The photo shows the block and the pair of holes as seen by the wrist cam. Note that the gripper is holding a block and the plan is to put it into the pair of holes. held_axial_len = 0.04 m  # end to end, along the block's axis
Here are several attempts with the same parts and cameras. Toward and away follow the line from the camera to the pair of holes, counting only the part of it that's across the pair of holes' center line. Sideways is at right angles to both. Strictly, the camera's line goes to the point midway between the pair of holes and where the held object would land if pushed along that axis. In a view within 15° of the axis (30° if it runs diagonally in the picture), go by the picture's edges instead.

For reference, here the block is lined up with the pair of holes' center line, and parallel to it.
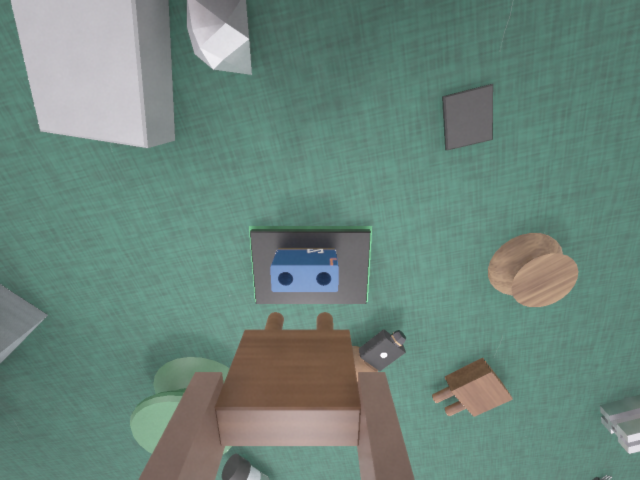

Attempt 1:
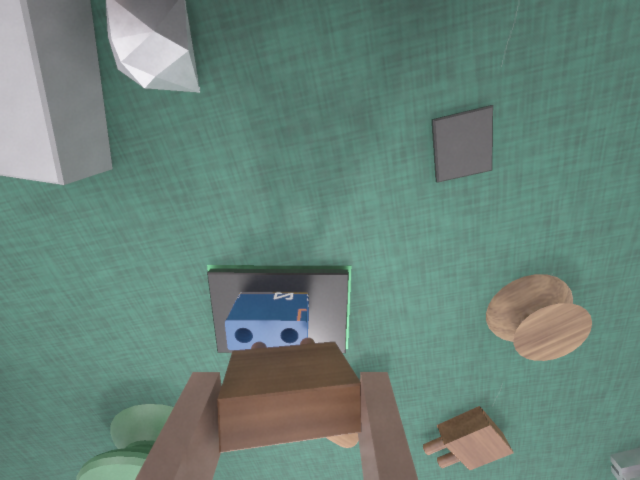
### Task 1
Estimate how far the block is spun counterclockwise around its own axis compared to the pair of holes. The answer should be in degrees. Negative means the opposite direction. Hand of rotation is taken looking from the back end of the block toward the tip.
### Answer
0
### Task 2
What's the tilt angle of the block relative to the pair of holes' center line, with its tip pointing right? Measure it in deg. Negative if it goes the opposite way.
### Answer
-6
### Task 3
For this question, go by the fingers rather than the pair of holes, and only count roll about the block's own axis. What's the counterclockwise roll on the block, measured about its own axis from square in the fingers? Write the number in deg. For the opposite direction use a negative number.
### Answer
1
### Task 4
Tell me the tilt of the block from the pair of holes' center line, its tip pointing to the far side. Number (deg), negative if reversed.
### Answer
20
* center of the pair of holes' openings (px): (266, 335)
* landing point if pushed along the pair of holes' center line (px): (285, 336)
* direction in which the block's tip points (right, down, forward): [-0.17, -0.02, 0.99]
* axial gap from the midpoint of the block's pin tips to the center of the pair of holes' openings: 5.5 mm

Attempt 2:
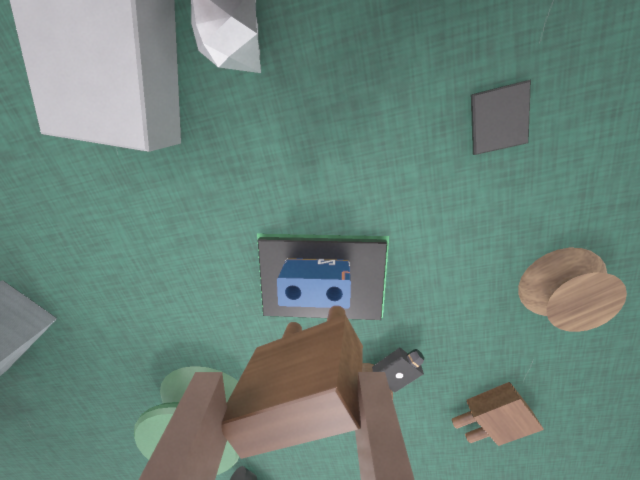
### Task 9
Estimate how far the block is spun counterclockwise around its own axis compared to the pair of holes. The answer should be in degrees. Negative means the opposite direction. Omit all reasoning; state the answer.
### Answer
28
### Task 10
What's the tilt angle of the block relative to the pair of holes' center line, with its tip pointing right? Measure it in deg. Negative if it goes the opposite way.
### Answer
5
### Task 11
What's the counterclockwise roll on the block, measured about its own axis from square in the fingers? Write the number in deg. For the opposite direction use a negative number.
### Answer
28
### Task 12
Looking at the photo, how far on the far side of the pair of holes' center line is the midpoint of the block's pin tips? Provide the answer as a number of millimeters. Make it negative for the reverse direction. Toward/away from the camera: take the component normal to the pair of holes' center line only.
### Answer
-0.7
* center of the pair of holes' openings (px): (313, 293)
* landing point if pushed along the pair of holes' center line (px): (319, 292)
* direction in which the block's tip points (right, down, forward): [0.15, -0.31, 0.94]
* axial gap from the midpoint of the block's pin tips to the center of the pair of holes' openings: 18.3 mm

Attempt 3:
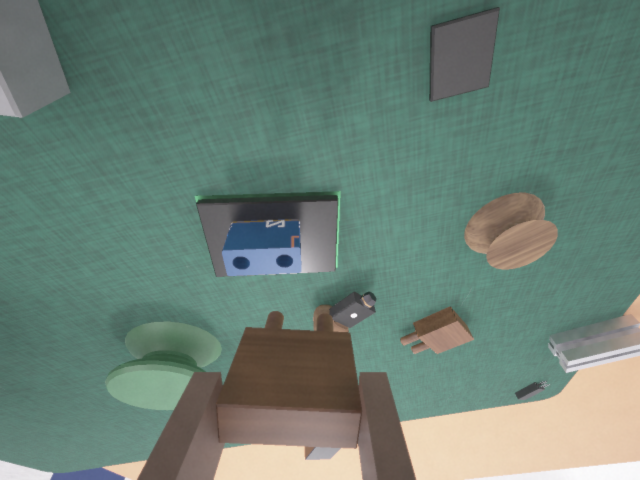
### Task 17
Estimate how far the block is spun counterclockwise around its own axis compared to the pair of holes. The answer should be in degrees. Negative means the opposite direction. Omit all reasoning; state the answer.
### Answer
-4
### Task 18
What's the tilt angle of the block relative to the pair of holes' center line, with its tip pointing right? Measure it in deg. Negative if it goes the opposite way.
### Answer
6
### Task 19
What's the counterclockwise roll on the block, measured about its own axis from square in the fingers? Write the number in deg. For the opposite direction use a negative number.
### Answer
-4
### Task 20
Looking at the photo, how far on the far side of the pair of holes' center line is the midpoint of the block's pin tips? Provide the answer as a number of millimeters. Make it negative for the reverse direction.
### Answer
5.1
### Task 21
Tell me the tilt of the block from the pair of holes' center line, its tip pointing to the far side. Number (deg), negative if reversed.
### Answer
16
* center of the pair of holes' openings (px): (263, 262)
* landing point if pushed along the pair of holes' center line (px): (299, 273)
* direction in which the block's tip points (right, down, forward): [0.00, -0.33, 0.94]
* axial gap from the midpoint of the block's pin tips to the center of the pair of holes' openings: 21.8 mm

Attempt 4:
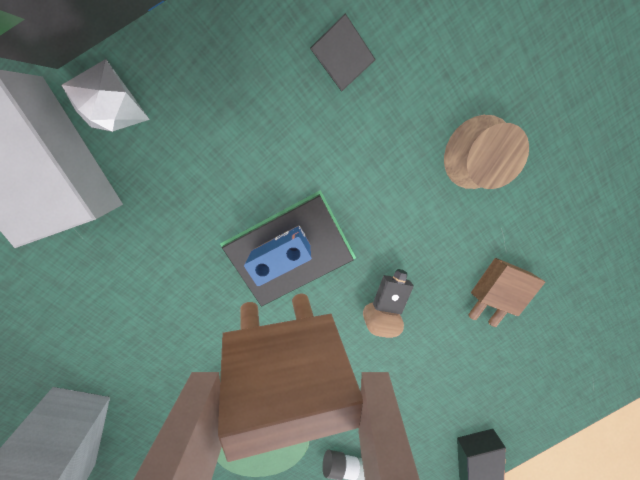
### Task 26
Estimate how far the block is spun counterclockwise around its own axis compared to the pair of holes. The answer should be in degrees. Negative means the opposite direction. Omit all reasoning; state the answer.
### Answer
-26
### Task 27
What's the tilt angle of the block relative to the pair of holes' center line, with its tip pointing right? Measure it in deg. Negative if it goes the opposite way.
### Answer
-13
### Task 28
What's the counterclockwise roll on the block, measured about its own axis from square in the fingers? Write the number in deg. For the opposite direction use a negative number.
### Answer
0
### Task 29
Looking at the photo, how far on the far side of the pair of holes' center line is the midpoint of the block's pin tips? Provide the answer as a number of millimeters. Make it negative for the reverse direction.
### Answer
-2.9
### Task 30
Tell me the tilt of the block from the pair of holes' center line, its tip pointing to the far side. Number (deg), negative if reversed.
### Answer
-12
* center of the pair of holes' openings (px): (277, 262)
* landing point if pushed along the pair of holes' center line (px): (283, 257)
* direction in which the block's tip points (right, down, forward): [-0.24, -0.51, 0.82]
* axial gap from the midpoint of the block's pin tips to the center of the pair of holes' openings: 41.1 mm

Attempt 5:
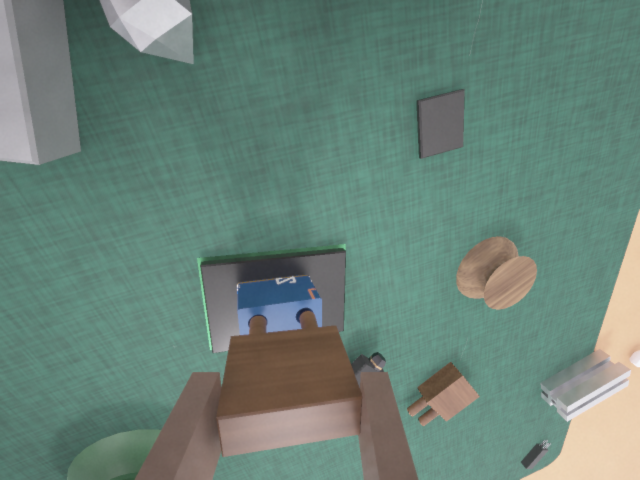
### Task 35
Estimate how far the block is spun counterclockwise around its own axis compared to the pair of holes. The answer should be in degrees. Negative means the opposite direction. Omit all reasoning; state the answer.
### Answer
0
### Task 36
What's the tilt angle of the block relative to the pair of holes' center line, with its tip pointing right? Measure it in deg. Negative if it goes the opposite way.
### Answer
5
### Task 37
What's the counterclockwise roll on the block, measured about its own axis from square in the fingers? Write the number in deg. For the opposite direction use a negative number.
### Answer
0
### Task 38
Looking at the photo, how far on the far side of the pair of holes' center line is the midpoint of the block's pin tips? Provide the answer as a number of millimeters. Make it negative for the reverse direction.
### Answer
-2.1
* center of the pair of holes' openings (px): (281, 319)
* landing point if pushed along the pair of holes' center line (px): (281, 313)
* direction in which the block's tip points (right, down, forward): [-0.17, -0.32, 0.93]
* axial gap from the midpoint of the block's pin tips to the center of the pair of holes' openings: 3.4 mm

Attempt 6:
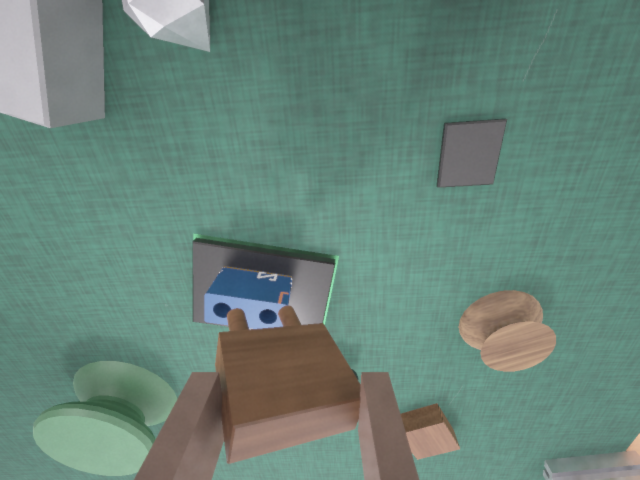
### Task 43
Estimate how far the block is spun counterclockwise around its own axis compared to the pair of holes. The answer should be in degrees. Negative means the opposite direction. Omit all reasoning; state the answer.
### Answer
-3
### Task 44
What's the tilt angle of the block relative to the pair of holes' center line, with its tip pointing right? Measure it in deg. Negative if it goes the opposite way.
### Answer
-23
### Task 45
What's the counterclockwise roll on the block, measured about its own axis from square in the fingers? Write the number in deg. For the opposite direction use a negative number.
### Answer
-14
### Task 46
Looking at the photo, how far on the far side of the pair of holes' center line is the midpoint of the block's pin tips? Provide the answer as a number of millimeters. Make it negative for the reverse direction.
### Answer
-8.7
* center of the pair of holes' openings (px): (245, 313)
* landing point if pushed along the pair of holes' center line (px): (265, 298)
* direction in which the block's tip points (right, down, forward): [-0.38, -0.42, 0.83]
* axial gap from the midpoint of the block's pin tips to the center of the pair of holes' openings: 7.9 mm
